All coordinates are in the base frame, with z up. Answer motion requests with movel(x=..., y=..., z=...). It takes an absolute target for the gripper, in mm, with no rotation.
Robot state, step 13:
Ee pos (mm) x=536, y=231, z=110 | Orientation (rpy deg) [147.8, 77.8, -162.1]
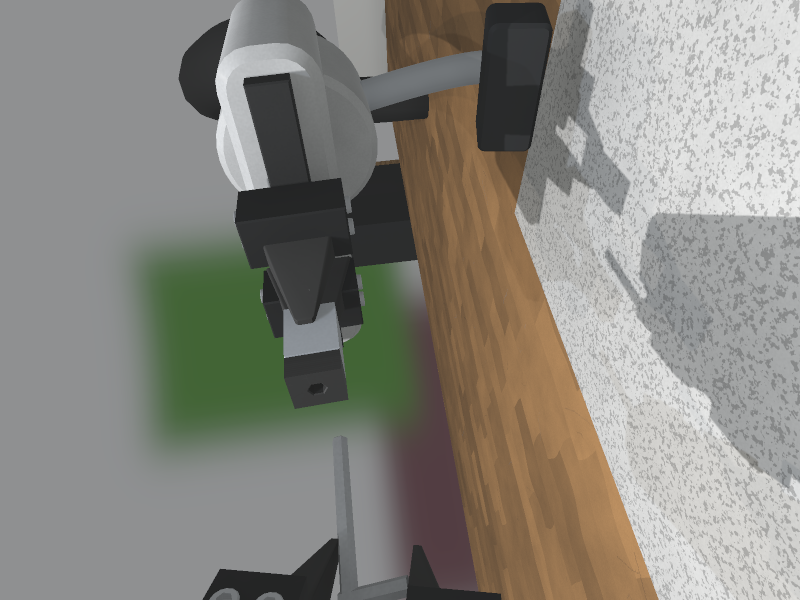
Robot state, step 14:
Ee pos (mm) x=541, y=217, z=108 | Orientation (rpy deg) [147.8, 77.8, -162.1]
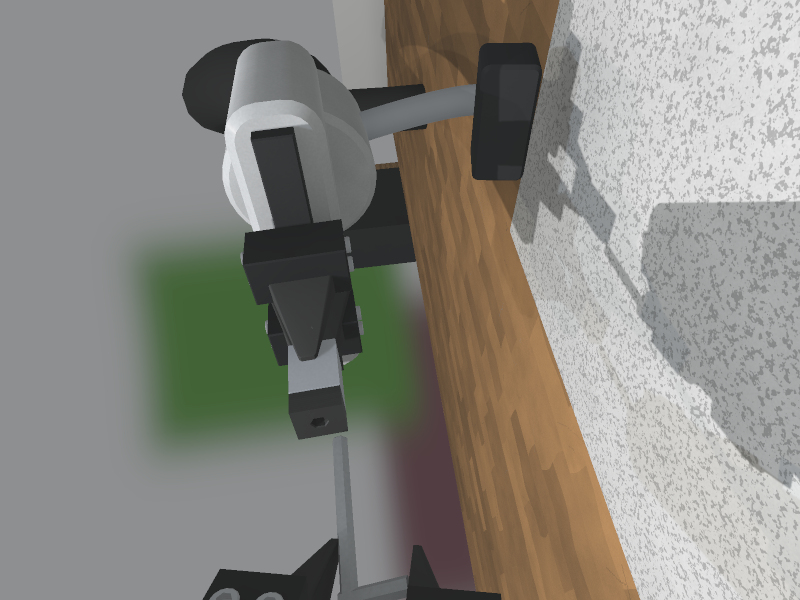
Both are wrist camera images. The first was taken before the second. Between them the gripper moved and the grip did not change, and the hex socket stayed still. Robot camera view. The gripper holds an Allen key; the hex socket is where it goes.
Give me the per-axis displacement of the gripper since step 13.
x=5, y=-14, z=-2
